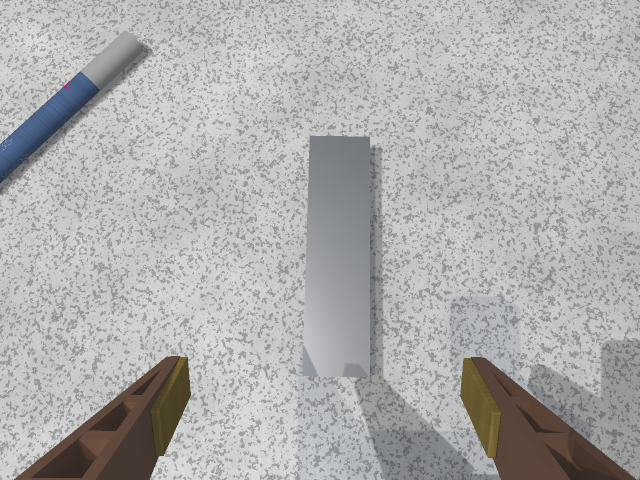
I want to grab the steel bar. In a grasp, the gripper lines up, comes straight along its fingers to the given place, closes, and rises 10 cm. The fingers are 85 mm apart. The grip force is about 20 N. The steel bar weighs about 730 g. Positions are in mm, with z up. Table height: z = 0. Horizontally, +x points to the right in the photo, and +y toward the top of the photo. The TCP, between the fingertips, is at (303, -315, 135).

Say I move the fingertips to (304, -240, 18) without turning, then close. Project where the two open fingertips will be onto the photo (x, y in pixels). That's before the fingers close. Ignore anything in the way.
(252, 236) and (399, 236)

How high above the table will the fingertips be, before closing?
18 mm

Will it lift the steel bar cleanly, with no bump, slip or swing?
Yes.

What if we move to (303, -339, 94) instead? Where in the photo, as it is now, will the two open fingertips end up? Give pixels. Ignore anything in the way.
(214, 439) and (437, 440)

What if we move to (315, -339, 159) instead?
(206, 477) and (542, 479)

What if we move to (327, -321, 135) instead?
(266, 395) and (541, 396)

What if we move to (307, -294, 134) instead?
(206, 308) and (468, 309)

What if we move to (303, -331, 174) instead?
(138, 456) and (513, 458)

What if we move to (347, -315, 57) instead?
(328, 370) and (511, 371)

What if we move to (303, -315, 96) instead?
(216, 372) and (434, 373)
